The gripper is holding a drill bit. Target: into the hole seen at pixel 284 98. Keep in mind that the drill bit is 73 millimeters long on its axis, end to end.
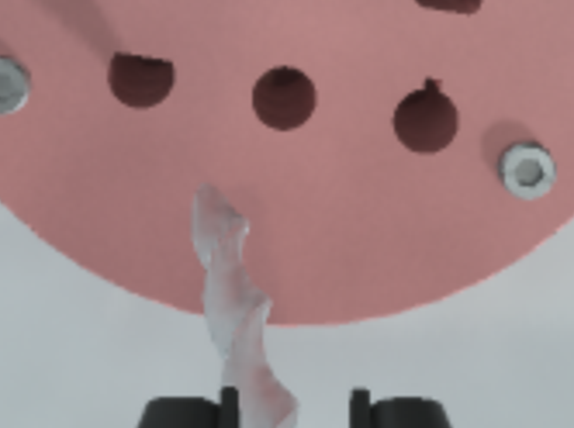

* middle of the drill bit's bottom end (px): (216, 205)
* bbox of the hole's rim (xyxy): [251, 66, 316, 130]
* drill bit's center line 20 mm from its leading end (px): (240, 315)
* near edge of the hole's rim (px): (284, 66)

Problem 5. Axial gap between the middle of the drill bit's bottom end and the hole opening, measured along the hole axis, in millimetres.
Can't tell exactly from nearly end-on: probably 0 to 14 mm. A look from the side would settle it.
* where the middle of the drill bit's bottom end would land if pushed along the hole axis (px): (219, 175)

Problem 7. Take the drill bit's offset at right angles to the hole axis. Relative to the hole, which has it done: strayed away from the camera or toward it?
away

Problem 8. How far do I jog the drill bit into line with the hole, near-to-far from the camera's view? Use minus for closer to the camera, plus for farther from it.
-8.1 mm

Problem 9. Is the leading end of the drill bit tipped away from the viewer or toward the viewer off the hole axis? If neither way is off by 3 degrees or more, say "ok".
toward
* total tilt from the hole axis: 9 degrees
